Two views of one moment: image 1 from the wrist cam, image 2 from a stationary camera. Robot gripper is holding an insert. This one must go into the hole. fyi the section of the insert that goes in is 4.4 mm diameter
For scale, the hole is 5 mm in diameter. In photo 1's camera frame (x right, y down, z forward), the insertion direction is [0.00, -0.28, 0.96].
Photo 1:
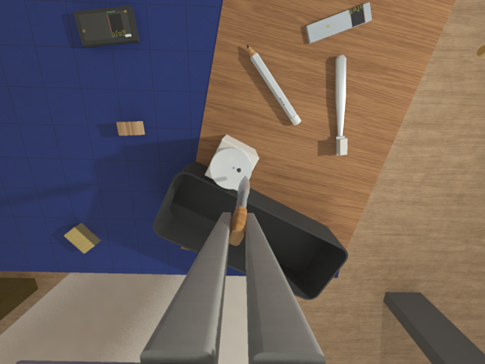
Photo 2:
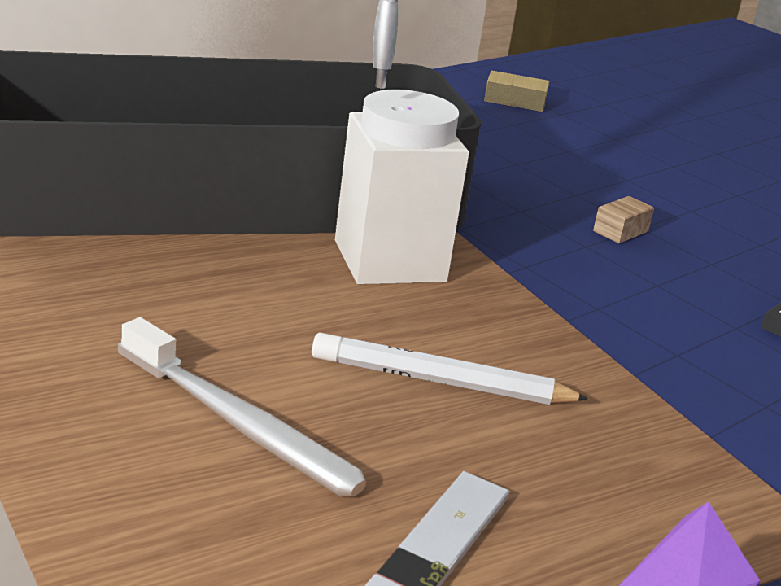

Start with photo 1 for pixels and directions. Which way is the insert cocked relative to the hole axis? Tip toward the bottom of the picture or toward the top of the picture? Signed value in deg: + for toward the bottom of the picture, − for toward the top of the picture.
-7

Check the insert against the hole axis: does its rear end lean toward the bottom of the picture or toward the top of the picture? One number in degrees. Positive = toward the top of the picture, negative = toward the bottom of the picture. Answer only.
-7

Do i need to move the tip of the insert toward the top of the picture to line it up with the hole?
yes

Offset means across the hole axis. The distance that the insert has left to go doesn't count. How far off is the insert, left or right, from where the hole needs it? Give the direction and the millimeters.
6.9 mm right

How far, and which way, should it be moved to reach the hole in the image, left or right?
6.9 mm left

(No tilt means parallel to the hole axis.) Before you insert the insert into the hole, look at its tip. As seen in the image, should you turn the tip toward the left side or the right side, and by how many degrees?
The left side, 5 degrees

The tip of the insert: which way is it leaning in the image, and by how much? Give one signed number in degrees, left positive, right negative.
-5°
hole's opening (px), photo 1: (238, 170)
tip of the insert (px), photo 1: (245, 177)
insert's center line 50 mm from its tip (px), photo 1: (241, 204)
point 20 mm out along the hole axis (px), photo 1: (238, 175)
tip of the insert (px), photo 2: (380, 87)
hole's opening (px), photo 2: (397, 108)
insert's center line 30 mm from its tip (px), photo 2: (386, 17)
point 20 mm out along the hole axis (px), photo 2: (403, 65)
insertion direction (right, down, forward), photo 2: [-0.12, 0.87, 0.48]
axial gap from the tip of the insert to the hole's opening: 9.2 mm
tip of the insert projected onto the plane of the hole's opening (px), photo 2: (377, 107)
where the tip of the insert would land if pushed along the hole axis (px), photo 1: (245, 175)

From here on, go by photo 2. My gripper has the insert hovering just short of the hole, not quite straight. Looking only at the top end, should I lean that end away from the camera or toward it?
Toward the camera.

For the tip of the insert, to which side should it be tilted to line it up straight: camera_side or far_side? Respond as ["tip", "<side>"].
["tip", "far_side"]
